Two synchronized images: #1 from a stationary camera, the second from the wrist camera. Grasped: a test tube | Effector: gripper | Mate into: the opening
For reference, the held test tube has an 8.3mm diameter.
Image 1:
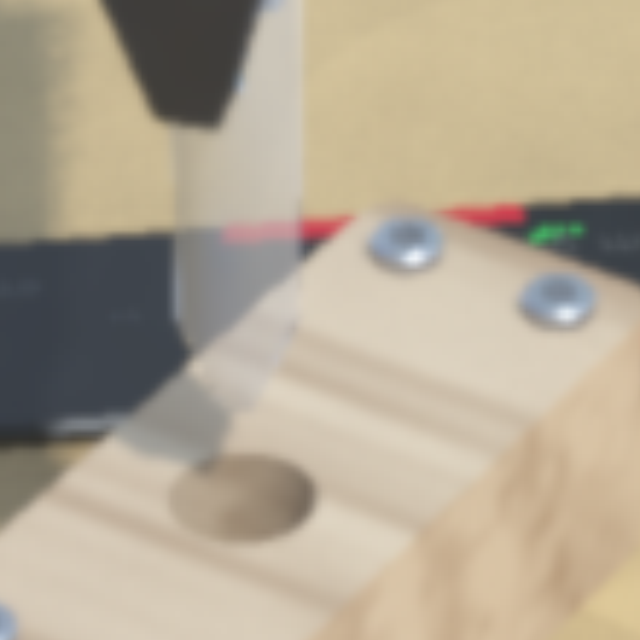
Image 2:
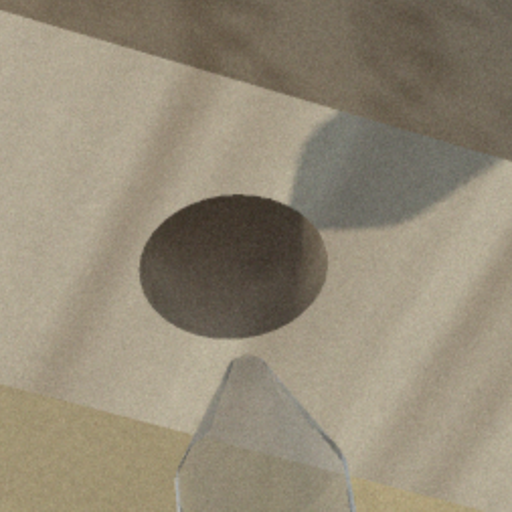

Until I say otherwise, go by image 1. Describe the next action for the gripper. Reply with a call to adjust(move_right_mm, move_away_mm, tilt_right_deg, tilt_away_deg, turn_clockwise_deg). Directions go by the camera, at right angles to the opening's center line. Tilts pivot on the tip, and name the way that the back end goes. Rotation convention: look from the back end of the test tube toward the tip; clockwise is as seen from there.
adjust(0.1, 0.0, 0, 0, 0)
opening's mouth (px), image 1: (242, 498)
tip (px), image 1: (239, 404)
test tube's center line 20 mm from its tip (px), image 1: (236, 158)
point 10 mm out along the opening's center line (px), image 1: (240, 378)
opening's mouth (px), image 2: (233, 268)
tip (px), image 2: (247, 370)
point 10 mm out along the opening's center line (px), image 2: (251, 402)
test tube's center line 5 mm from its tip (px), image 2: (257, 443)
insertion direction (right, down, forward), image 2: [0.00, -0.52, 0.86]
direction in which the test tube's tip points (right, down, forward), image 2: [0.00, -0.52, 0.85]
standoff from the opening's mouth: 7.9 mm
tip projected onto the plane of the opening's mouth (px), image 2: (233, 266)
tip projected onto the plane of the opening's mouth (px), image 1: (241, 497)
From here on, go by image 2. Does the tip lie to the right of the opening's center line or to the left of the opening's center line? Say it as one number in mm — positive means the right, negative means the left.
0.0
